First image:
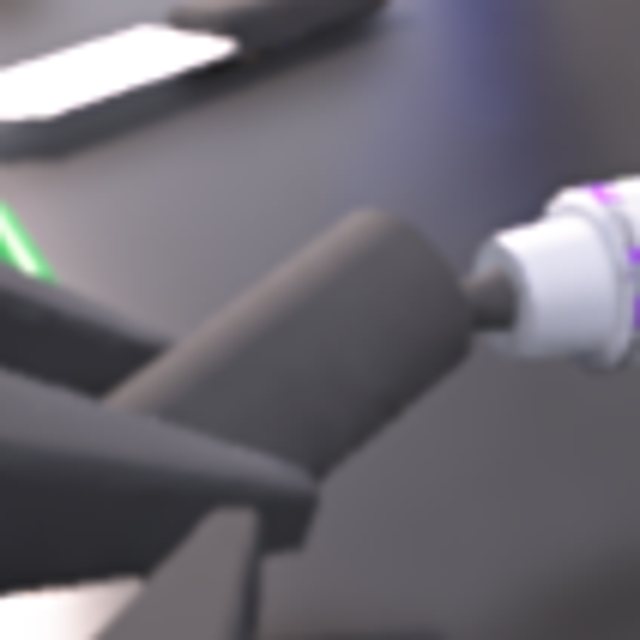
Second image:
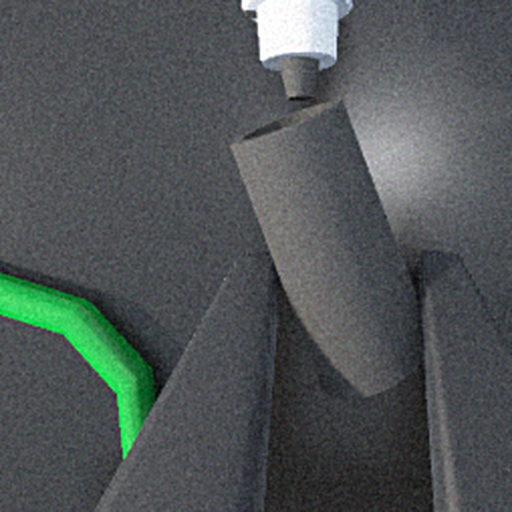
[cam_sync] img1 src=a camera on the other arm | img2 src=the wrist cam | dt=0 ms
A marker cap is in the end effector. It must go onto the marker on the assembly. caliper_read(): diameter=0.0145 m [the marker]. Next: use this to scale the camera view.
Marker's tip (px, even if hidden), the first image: [450, 309]
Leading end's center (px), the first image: [407, 289]
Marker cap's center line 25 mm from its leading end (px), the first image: [241, 421]
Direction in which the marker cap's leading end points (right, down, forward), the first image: [0.68, -0.61, 0.41]
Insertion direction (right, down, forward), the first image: [0.90, -0.23, 0.38]
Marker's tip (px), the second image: [300, 98]
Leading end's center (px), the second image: [287, 120]
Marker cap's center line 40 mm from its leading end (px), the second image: [372, 346]
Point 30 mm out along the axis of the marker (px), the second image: [305, 288]
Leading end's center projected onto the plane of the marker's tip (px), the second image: [286, 96]
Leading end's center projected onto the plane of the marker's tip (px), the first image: [441, 282]
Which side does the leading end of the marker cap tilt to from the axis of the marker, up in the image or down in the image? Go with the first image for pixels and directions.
Up
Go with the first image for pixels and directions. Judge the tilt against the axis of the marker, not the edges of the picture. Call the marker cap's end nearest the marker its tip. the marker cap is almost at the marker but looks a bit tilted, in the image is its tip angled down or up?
its tip is angled up.
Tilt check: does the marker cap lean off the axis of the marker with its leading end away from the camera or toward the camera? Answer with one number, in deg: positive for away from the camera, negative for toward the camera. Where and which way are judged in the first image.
9.7
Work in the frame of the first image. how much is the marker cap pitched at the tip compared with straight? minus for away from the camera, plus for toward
-9.7°
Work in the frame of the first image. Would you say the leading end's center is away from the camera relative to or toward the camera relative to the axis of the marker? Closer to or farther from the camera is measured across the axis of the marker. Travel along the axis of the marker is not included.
Away
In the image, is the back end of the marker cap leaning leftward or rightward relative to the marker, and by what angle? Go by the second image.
Rightward, 19.2°
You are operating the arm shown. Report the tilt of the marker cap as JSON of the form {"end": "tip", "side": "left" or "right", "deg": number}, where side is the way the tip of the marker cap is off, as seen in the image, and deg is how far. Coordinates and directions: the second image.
{"end": "tip", "side": "left", "deg": 19.2}
